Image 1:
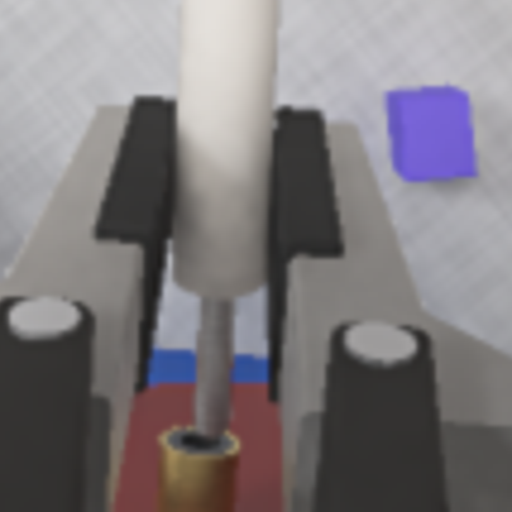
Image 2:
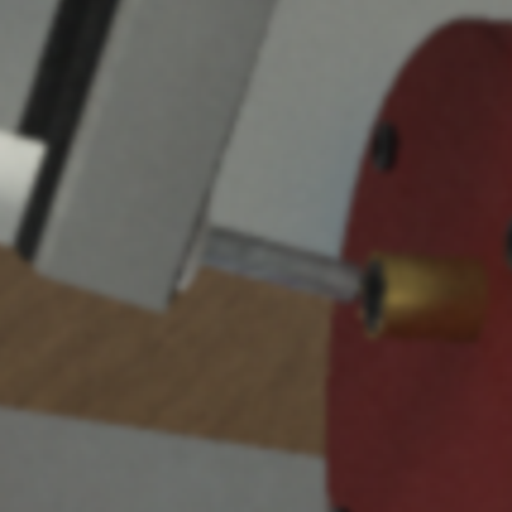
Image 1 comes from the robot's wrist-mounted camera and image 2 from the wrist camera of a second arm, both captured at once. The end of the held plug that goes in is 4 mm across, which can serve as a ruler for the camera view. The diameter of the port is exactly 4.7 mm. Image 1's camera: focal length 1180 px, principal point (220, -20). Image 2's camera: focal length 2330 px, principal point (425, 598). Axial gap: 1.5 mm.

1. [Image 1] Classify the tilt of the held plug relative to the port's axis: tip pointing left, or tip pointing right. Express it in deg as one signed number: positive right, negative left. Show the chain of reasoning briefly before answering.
Tip at (211, 431)
30 mm back along its center line: (223, 168)
If it were straight, that would be at (231, 154)
The difference has a component of 7.8 px left
At about 9.44 px/mm, that's 7.8 / 9.44 = 0.8 mm
Its rear end leans asin(0.8 / 30) = 2° that way, so its tip points right
So: 2

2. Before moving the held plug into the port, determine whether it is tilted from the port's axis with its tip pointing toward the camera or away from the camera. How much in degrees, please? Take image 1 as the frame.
away, 12°

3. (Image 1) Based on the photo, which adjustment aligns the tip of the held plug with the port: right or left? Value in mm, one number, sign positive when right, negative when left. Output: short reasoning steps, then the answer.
Tip at (211, 431), port at (200, 441)
Gap along the axis ≈ 1.5 mm
Pushed straight in, it lands at (210, 444)
Its miss has a component of 10.9 px right
Scale that way ≈ 9.21 px/mm
Offset = 10.9 / 9.21 = 1.2 mm
So: -1.2

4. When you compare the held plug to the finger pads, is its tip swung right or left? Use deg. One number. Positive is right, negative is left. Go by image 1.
2
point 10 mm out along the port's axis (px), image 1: (206, 349)
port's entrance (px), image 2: (373, 295)
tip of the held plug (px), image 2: (357, 284)
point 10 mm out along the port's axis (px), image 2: (278, 290)
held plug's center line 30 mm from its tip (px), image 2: (76, 208)
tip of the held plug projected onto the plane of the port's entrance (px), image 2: (371, 285)

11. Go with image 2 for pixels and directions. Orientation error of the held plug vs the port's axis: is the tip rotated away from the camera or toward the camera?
away

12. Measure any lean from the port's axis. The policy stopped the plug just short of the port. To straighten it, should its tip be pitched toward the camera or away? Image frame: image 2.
Its tip should be pitched toward the camera.
